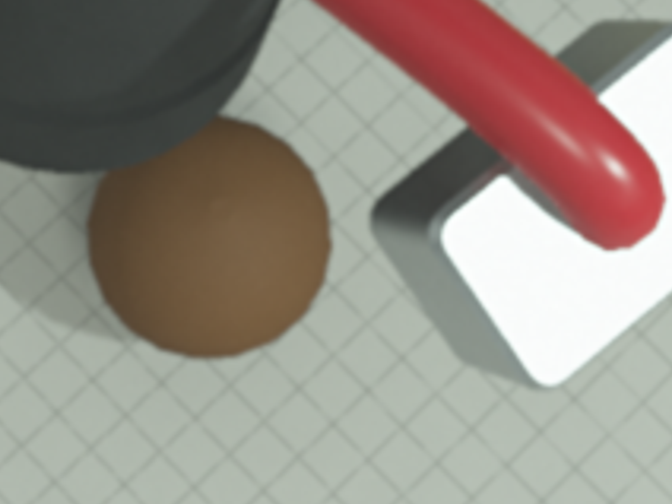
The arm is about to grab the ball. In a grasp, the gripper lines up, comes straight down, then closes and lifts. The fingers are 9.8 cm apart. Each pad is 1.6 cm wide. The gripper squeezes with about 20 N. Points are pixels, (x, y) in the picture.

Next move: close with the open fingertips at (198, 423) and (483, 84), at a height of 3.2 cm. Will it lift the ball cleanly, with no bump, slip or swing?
No.
